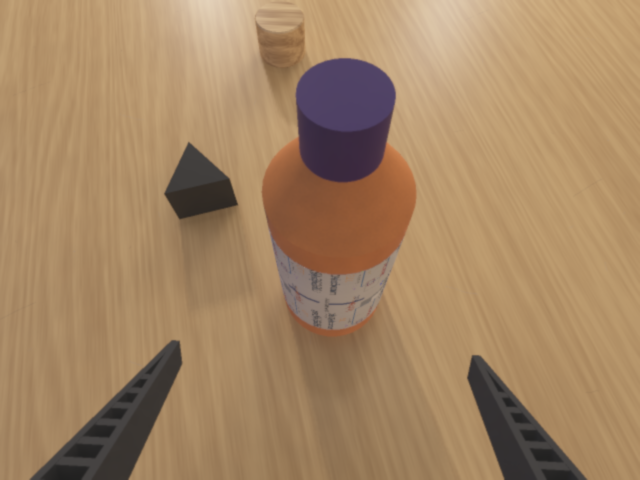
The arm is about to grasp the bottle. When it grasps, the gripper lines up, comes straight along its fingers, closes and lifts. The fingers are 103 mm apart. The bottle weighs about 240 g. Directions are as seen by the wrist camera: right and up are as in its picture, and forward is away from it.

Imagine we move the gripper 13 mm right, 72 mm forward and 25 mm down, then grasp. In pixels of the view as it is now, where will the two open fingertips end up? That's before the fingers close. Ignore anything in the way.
(250, 362) and (445, 372)

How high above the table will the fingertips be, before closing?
13 mm

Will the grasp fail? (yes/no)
yes

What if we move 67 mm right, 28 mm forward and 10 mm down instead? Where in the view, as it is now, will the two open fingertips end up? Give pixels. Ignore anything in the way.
(360, 358) and (604, 370)

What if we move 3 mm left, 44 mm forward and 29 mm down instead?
(205, 390) and (428, 401)

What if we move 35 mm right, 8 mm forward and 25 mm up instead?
(281, 281) and (556, 294)

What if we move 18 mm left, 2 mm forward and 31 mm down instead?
(132, 436) and (416, 451)
